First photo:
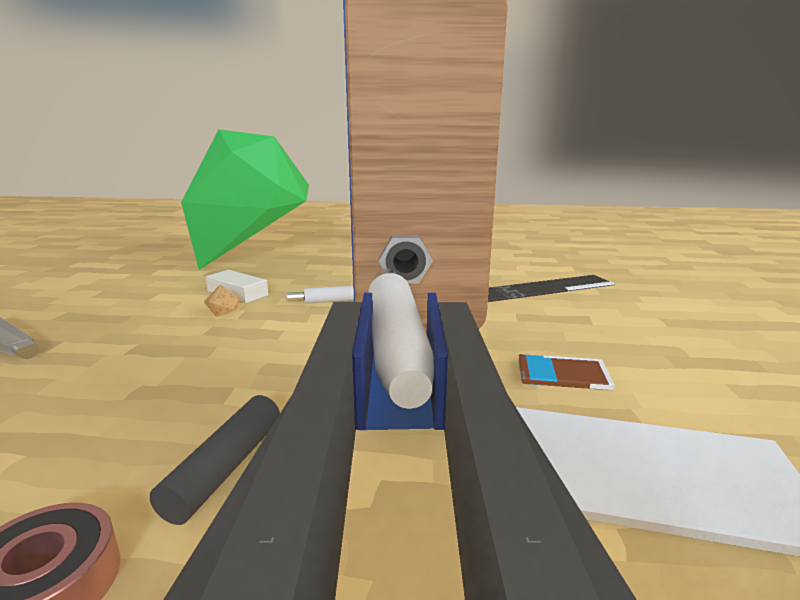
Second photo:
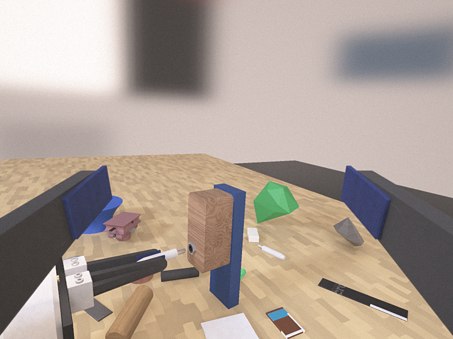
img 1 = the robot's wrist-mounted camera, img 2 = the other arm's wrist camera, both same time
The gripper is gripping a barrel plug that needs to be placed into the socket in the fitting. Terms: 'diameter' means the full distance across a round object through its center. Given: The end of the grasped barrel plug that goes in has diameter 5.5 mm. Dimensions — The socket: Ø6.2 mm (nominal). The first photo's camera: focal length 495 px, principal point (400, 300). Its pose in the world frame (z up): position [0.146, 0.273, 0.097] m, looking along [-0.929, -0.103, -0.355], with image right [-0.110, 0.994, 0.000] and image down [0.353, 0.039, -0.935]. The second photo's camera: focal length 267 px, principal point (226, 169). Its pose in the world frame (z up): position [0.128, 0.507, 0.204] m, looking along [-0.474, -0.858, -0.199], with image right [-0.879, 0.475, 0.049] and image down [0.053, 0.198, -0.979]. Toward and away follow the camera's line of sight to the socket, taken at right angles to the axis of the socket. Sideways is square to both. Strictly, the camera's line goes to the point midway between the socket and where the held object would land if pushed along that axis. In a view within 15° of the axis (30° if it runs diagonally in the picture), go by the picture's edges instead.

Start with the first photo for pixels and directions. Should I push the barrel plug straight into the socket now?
No. Swing the barrel plug's rear end 3 degrees left, pivoting on its tip. Move the barrel plug 5 mm right and 2 mm to the near side. Then slide it straight in.
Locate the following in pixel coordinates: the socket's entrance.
(405, 261)
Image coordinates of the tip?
(386, 278)
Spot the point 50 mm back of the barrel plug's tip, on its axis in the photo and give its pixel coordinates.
(409, 383)
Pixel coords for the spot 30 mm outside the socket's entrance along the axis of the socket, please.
(414, 306)
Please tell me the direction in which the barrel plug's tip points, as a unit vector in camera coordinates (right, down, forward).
[-0.09, -0.34, 0.94]
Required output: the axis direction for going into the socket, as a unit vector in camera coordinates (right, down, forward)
[-0.04, -0.35, 0.93]
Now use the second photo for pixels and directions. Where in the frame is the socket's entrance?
(190, 248)
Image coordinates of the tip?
(184, 250)
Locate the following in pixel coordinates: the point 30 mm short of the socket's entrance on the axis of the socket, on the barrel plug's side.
(164, 256)
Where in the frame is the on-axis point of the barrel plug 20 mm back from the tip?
(167, 255)
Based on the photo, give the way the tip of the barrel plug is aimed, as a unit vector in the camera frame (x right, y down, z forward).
[0.76, -0.08, 0.64]
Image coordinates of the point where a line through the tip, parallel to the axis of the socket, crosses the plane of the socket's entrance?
(188, 249)
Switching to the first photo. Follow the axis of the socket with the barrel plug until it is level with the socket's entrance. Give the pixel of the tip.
(385, 272)
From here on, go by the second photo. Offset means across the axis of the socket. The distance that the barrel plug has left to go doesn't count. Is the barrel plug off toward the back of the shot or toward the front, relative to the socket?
Toward the back
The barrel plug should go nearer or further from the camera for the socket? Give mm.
Nearer, 6 mm.
